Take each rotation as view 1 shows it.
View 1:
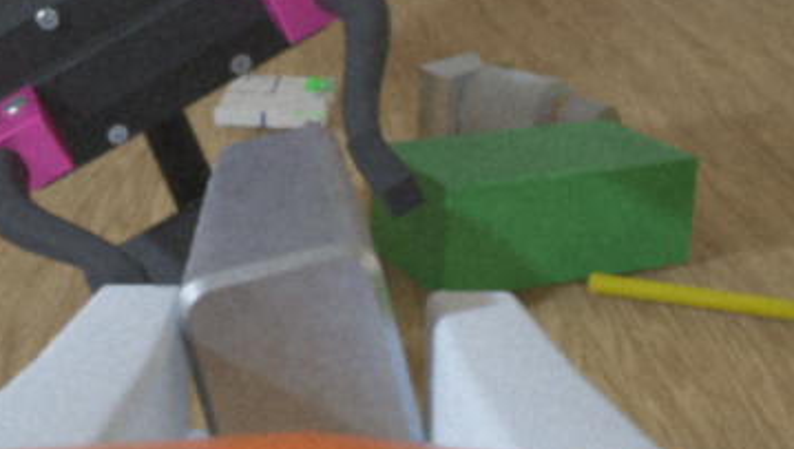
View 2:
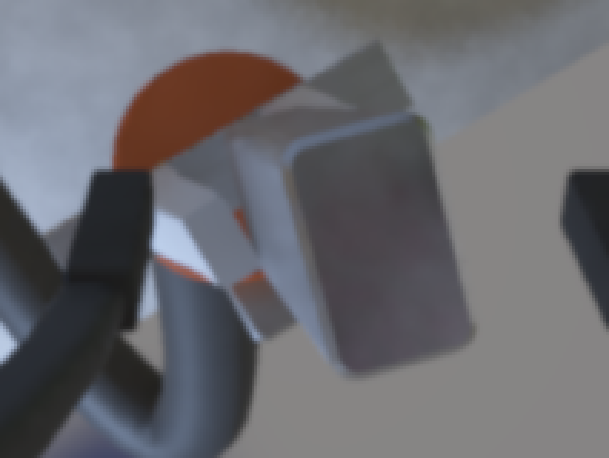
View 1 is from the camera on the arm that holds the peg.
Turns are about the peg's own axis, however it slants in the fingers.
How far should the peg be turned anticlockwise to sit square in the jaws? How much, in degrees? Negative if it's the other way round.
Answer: -15.2

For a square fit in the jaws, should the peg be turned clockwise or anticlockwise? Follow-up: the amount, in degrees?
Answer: 15.2° clockwise

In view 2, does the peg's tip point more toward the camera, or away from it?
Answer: Toward
